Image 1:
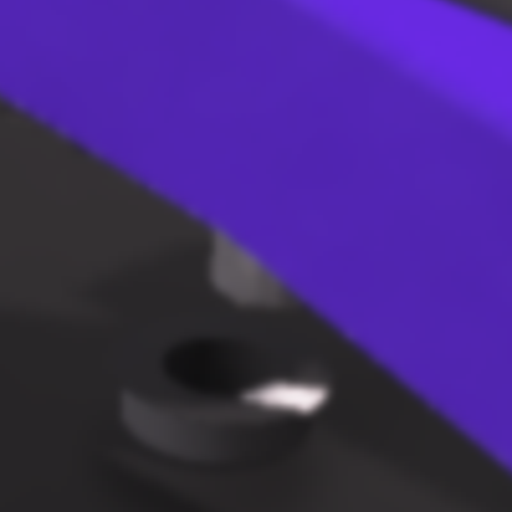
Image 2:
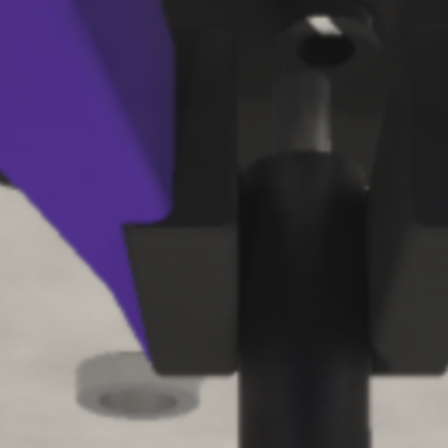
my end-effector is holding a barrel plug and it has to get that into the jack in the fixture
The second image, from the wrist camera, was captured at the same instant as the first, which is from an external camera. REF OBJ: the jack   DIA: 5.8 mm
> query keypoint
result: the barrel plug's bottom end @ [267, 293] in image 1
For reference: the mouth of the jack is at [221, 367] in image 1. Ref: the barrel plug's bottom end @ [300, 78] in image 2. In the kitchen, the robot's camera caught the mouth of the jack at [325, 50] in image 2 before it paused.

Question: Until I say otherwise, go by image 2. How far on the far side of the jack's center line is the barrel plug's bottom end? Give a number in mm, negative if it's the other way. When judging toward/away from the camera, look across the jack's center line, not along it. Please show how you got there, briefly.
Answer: Image 2: tip at [300, 78], jack at [325, 50]
Image 1: tip at [267, 293], jack at [221, 367]
Let g be the gap along the axis, d the offset away from image 2's camera, and s the offset to the right in image 2
s ≈ -2.5 mm
In image 2 it looks 2.4 mm out along the axis: 0.84 g + 0.55 d + 0.01 s = 2.4
In image 1 it looks 1.9 mm across the axis (right is positive): -0.8 d - 0.6 s = 1.9
Solving: g = 3.2 mm, d = -0.5 mm
So: -0.5
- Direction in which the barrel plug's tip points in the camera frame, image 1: [-0.08, 0.95, 0.31]
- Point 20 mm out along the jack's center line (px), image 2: [328, 240]
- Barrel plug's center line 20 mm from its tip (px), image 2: [302, 271]
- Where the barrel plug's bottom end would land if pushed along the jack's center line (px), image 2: [300, 48]
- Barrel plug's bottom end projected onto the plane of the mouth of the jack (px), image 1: [261, 354]

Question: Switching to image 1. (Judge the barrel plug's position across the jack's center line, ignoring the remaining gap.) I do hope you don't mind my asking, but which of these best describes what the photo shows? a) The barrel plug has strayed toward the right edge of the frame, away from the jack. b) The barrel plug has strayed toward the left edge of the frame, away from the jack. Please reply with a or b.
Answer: a
